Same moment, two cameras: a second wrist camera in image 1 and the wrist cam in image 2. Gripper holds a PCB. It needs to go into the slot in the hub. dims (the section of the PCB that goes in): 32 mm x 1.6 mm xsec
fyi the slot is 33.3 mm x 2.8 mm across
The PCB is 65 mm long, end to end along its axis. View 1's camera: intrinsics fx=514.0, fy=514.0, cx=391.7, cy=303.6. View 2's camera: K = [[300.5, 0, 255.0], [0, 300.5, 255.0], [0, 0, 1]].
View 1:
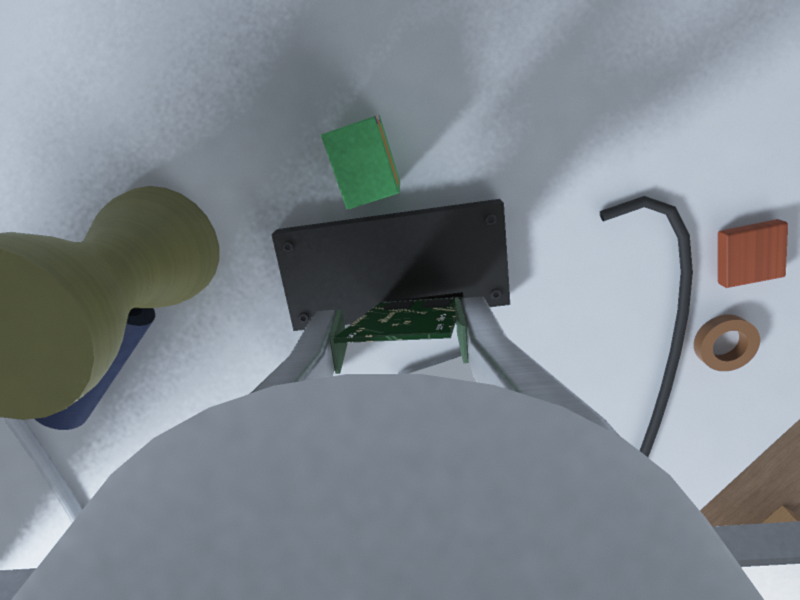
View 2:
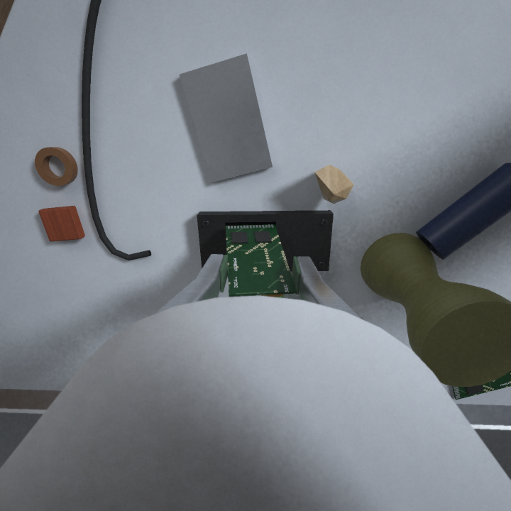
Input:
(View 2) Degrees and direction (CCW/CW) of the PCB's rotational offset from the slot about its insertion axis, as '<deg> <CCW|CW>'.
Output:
2 CW

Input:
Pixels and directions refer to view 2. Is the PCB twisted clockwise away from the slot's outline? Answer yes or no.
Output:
Yes

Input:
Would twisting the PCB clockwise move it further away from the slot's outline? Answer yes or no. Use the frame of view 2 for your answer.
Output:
Yes

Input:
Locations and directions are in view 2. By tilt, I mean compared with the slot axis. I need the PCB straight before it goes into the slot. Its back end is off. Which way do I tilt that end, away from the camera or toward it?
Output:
Toward the camera.

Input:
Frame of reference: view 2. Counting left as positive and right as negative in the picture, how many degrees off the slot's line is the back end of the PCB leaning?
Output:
-9°
